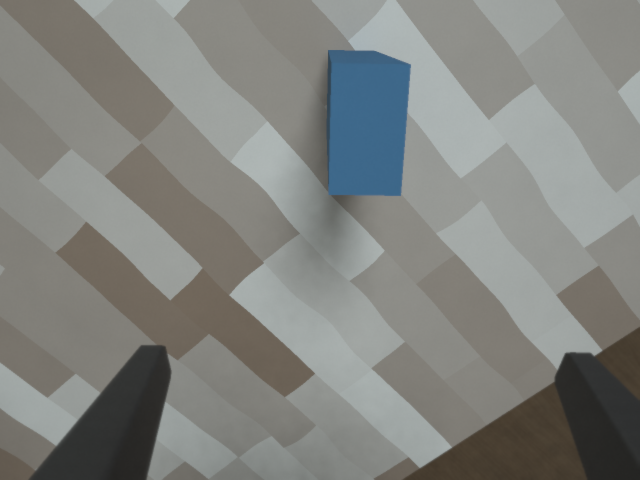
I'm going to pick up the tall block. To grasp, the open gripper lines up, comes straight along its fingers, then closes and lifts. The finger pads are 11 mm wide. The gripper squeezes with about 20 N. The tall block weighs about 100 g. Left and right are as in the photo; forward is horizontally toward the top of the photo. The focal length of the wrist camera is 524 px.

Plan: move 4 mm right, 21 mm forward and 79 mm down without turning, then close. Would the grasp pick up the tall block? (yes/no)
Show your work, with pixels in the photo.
Open fingertips: (238, 171) and (485, 176)
Their height above the table: 110 mm
Way in: clear.
The fingers overlap it by 9 mm from their tips.
Width at the pads: 23 mm
Once gripped, the pads press on it head-on.
Weight: about 100 g
Center of mass: (356, 107)
The pads can hold that.
Answer: yes

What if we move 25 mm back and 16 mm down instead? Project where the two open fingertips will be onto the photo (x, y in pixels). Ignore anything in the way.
(195, 403) and (517, 409)

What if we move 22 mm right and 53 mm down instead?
(287, 258) and (558, 263)

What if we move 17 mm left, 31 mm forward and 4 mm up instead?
(54, 231) and (505, 239)
